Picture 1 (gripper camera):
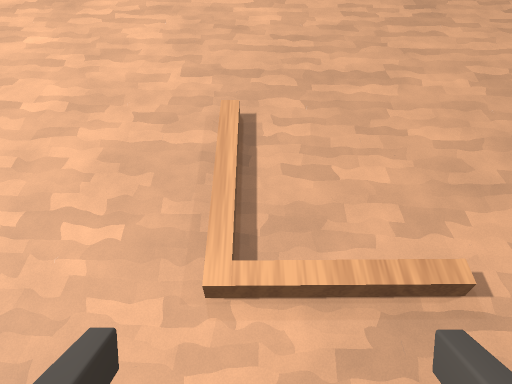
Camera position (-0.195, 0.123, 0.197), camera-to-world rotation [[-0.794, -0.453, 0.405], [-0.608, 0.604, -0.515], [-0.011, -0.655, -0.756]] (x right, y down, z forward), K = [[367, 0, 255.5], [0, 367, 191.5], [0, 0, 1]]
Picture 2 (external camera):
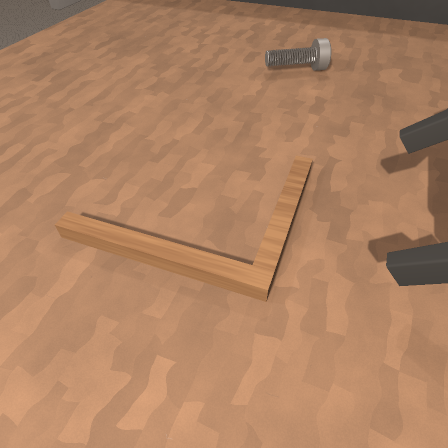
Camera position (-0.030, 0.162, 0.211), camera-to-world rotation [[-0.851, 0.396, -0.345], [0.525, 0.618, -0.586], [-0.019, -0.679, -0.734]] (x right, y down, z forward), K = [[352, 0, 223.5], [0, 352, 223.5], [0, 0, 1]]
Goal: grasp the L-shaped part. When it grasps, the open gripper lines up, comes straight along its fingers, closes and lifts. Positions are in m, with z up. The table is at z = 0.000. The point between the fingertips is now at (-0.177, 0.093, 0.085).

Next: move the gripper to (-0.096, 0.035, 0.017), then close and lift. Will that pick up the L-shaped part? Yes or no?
Yes

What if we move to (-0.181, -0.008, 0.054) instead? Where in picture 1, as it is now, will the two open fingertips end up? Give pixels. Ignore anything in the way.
(302, 207) and (491, 207)

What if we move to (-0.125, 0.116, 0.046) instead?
(18, 347) and (249, 349)

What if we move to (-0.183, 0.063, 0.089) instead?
(198, 282) and (488, 283)

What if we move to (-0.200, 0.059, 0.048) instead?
(252, 345) and (489, 347)
